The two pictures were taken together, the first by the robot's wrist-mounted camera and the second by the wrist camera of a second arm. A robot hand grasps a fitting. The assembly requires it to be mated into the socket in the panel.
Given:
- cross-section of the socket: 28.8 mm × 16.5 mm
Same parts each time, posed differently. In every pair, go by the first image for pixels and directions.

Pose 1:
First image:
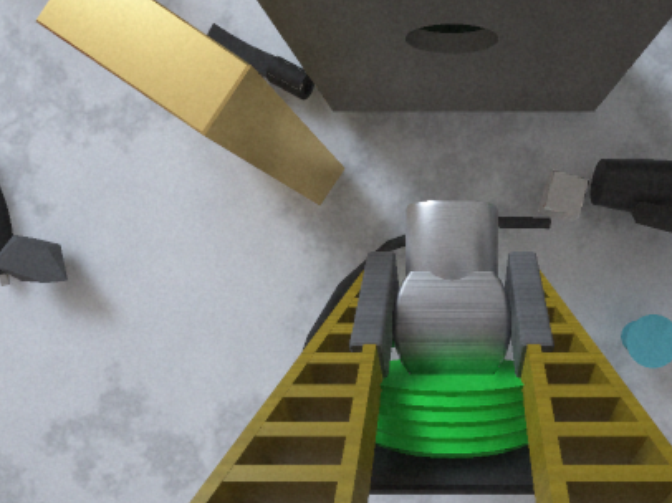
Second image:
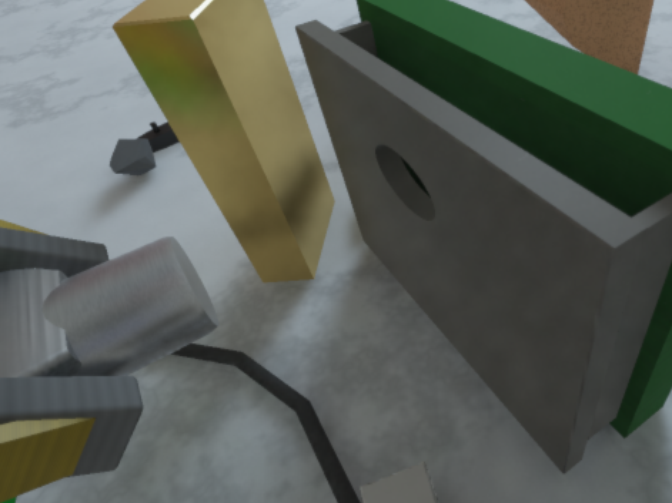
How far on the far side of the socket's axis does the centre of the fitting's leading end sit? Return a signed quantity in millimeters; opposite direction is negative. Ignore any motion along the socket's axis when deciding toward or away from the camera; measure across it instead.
0.0
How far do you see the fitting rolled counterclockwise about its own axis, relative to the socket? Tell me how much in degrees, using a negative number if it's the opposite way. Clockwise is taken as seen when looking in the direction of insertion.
0
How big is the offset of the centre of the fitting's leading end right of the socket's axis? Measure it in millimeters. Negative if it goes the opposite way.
0.0

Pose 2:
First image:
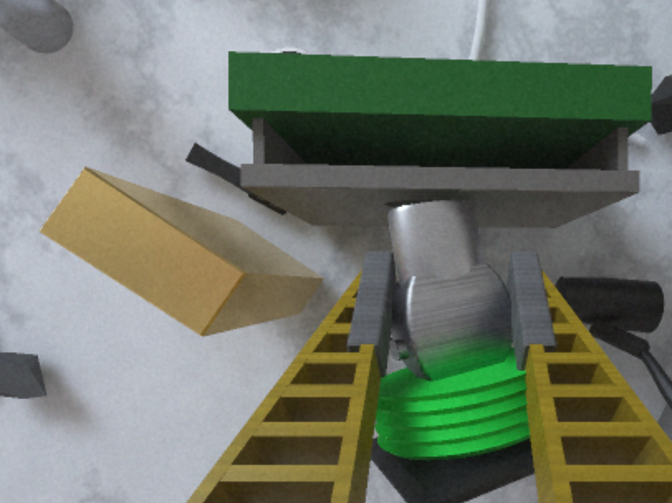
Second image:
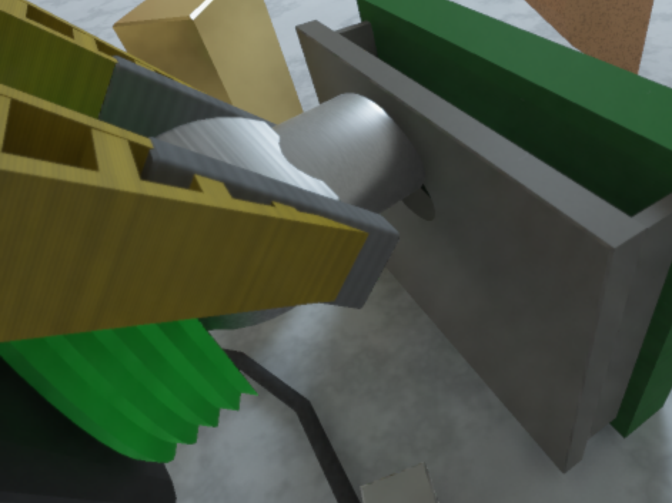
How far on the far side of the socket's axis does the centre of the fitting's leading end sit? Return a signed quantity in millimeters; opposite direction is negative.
-13.5
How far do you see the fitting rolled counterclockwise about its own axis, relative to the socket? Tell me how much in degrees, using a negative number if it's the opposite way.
-20
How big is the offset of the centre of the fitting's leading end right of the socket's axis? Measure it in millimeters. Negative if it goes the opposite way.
1.3

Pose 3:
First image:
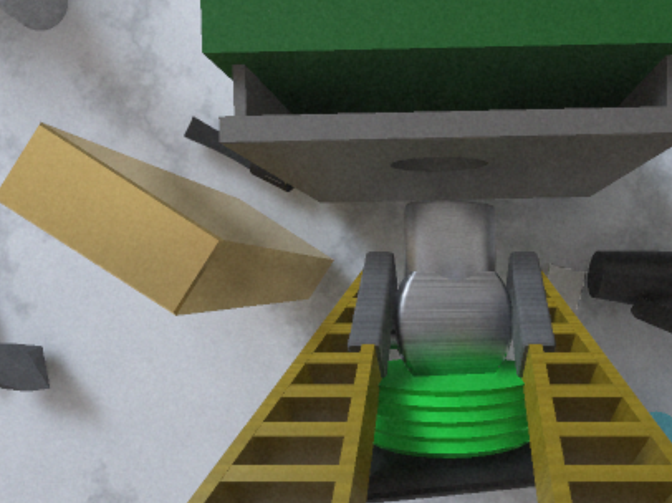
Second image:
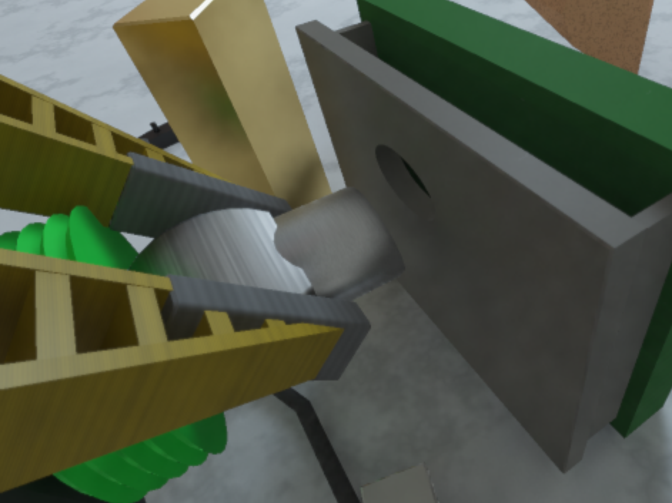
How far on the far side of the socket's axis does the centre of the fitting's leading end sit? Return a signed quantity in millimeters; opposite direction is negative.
6.7
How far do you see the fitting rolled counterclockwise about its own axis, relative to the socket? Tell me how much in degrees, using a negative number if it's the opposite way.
-12
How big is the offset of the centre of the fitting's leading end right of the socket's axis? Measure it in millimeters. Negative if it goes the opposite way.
3.3

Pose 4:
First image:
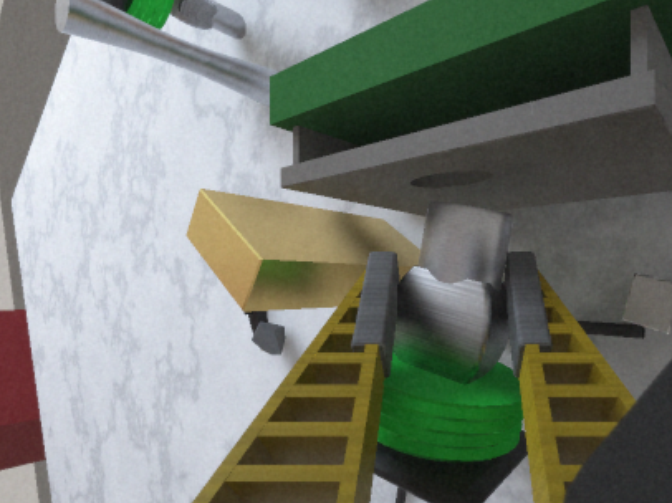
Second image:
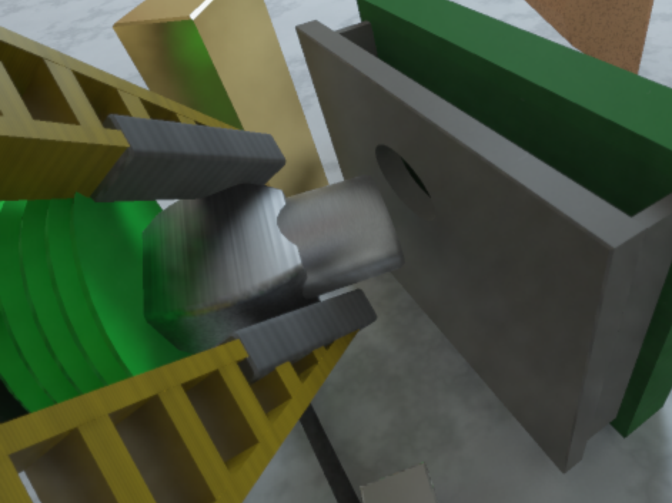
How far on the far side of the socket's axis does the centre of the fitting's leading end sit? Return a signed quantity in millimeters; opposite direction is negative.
-0.1
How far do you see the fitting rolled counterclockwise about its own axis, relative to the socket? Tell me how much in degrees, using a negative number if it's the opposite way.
-7
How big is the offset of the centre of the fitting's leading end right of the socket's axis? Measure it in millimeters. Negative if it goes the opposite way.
6.3

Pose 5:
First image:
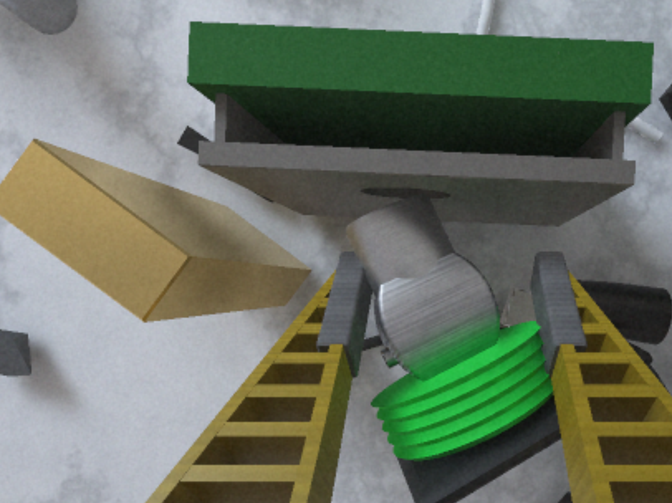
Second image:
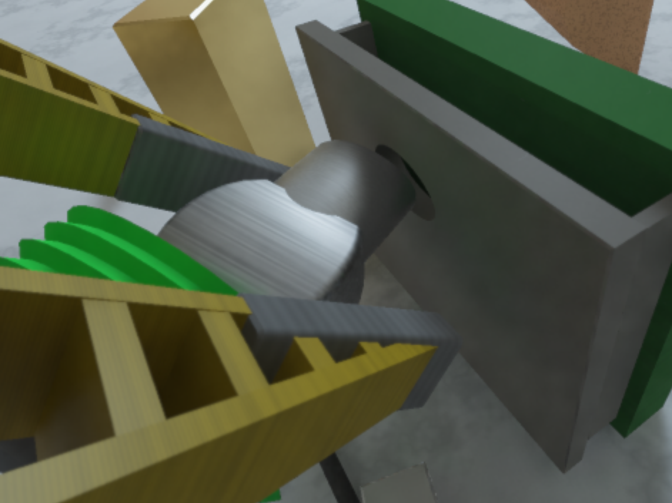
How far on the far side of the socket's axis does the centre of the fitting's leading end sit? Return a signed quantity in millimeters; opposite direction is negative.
-1.9
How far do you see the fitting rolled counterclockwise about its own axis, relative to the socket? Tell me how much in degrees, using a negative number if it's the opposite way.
-14
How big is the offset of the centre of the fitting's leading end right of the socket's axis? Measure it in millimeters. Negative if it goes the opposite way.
-5.7

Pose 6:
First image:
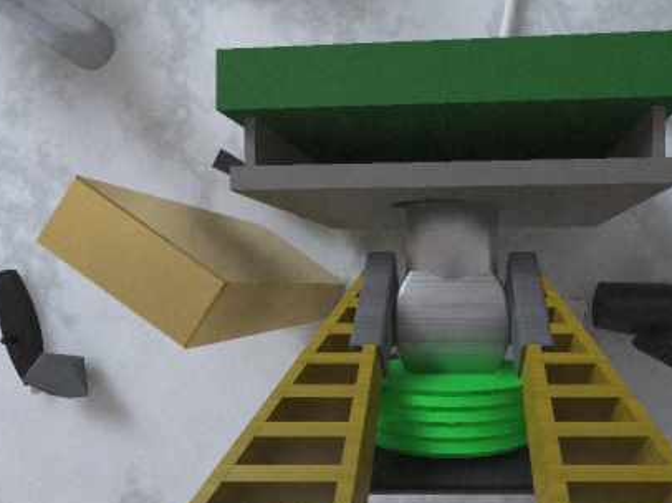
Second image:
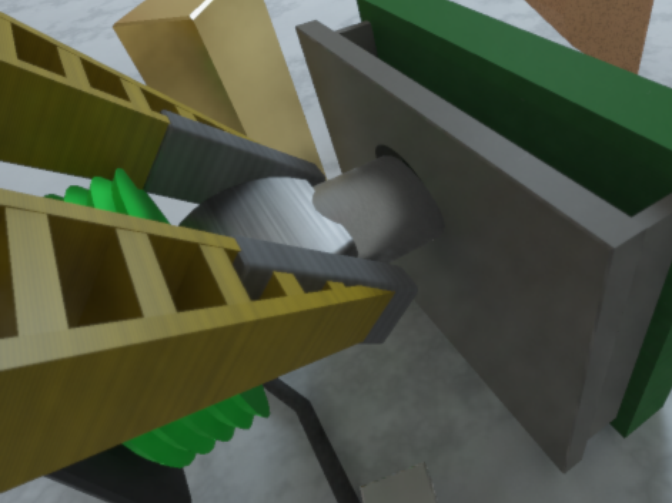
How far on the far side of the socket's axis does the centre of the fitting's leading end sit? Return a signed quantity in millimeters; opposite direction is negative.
0.3
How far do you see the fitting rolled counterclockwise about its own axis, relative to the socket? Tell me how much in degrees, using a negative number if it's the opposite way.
-4
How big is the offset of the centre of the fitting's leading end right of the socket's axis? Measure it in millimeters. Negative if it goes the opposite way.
4.8
